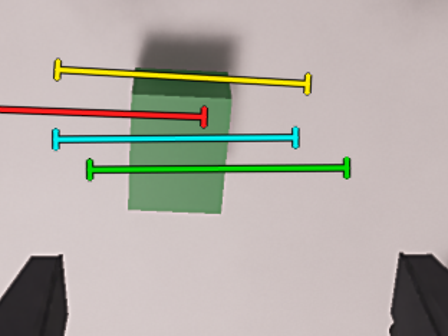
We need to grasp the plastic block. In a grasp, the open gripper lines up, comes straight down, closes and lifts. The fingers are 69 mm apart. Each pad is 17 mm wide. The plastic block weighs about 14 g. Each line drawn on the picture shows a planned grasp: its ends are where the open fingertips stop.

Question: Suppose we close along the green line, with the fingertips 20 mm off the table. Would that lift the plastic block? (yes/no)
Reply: no
